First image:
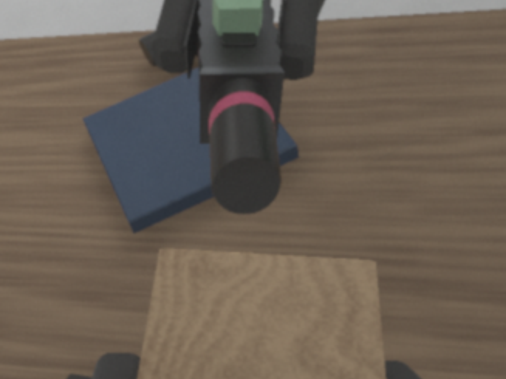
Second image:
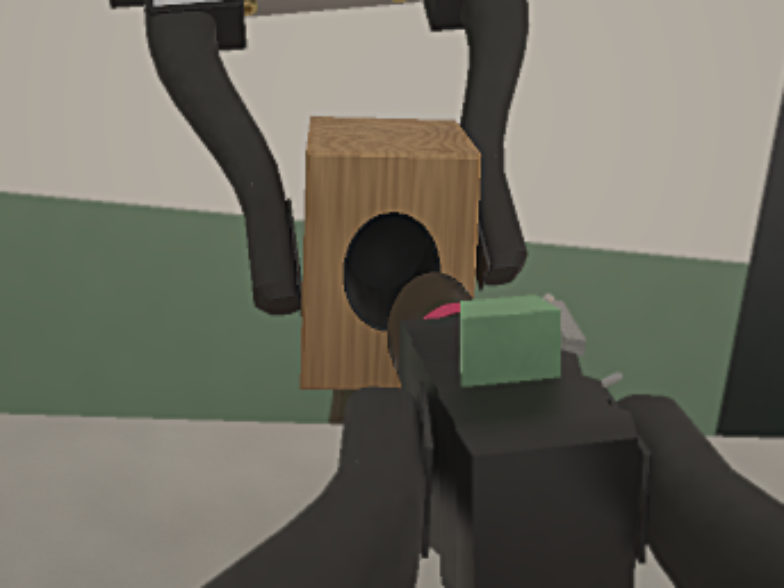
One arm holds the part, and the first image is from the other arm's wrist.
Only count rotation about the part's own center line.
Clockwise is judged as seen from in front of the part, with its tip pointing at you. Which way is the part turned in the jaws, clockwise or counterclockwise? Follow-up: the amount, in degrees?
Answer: clockwise, 3 degrees
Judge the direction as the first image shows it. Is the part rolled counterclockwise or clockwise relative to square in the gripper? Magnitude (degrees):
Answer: clockwise, 3 degrees
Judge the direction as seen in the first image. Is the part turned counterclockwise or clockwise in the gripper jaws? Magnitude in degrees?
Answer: clockwise, 3 degrees
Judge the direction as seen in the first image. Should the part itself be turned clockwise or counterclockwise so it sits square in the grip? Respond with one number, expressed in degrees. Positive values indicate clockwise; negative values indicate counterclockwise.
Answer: -3
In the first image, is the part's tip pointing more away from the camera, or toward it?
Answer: toward
